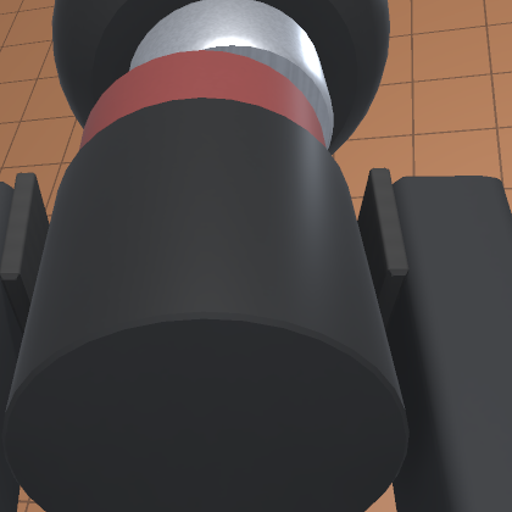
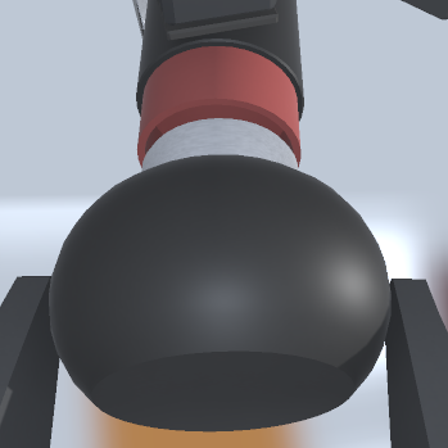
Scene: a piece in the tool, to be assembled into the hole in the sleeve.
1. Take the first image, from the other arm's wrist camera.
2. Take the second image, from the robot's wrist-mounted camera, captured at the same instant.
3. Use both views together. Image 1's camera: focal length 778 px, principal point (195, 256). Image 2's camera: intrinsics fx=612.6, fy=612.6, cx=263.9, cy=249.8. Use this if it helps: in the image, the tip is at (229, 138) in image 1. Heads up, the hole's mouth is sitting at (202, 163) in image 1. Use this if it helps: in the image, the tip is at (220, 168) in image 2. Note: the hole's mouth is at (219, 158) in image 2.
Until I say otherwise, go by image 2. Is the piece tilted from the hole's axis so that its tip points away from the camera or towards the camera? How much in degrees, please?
Towards, 1.1°

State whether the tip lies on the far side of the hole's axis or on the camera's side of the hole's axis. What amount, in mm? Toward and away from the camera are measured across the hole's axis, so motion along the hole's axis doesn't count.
Camera's side, 3.9 mm

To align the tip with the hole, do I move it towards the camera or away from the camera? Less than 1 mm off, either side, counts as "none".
Away
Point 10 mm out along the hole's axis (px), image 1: (202, 126)
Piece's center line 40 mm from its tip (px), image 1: (217, 17)
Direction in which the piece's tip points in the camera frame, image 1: [0.02, 0.67, -0.74]
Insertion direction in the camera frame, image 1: [0.00, 0.65, -0.76]
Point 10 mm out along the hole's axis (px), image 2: (218, 196)
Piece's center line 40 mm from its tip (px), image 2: (224, 359)
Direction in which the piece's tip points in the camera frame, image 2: [-0.05, -0.86, 0.51]
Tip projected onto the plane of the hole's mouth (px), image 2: (221, 145)
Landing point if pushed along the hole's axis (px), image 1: (230, 161)

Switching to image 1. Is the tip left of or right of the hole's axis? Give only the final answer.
Right

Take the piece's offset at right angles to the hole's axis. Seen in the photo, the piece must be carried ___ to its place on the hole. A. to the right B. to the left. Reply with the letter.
B
